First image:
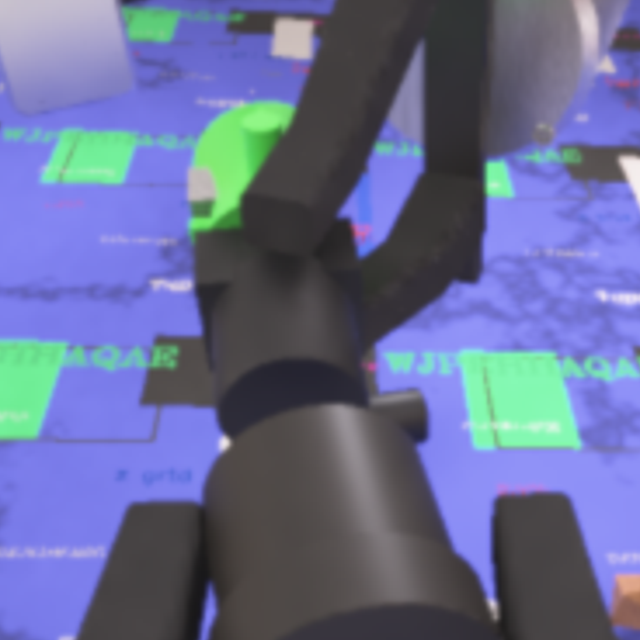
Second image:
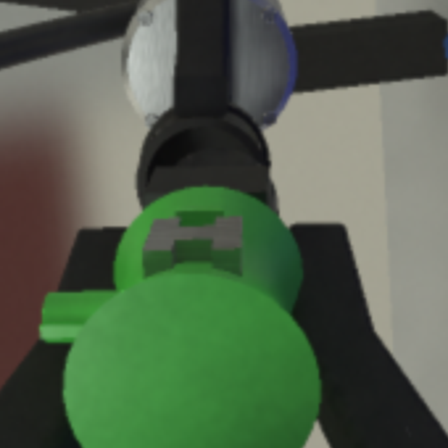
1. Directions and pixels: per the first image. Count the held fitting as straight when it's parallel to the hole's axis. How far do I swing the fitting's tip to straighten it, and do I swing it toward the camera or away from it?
1.8°, toward the camera
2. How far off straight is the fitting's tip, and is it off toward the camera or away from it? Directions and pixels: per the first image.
1.8°, away from the camera
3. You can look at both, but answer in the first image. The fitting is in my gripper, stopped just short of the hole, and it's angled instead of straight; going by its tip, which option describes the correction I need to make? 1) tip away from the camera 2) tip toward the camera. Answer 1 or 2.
2
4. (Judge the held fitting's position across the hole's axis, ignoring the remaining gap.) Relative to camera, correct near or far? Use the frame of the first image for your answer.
Near
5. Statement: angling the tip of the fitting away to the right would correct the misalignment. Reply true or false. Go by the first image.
true
